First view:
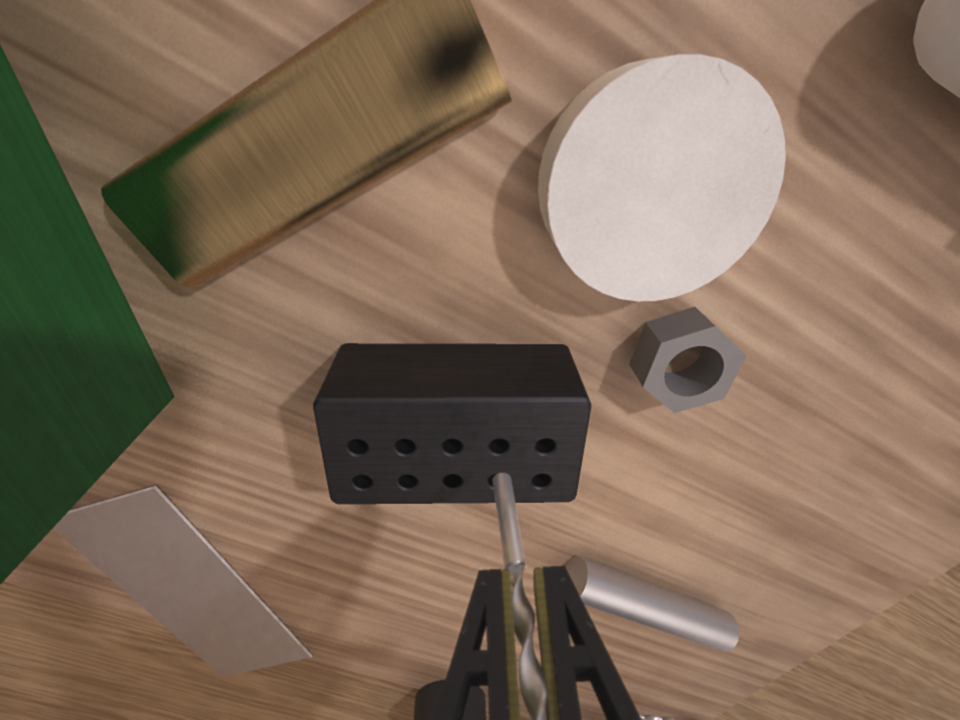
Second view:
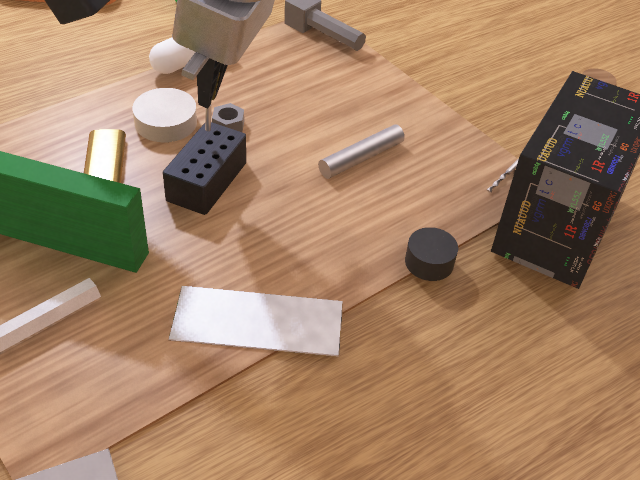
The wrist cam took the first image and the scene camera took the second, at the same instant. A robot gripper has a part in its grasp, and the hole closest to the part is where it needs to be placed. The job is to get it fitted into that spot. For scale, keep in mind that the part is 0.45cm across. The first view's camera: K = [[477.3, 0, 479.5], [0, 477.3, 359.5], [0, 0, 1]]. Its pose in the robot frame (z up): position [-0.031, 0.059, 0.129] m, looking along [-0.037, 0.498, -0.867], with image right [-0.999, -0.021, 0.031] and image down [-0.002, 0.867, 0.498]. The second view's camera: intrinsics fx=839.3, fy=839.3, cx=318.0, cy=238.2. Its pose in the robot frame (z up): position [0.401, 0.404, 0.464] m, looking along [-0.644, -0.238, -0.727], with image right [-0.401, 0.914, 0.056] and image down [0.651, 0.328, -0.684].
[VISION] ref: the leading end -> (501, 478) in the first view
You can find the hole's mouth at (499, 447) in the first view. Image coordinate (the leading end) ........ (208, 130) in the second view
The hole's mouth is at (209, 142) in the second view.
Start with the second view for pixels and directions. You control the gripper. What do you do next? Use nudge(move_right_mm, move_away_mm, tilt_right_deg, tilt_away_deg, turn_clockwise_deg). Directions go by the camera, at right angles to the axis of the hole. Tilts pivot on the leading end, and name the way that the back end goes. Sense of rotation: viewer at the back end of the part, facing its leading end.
nudge(0.6, -0.1, -3, -1, 0)
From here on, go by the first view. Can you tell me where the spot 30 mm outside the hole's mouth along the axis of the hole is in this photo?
(508, 540)
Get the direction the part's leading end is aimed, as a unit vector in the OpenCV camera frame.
[-0.08, -0.53, 0.85]
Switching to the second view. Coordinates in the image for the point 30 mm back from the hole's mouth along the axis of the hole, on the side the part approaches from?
(207, 111)
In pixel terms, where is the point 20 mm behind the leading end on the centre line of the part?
(208, 109)
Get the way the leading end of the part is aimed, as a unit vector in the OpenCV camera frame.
[-0.11, 0.70, 0.71]
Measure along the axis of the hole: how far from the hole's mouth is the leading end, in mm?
12.2 mm
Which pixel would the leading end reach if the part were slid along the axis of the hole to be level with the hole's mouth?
(208, 142)
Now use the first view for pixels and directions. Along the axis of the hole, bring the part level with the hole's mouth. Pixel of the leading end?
(498, 445)
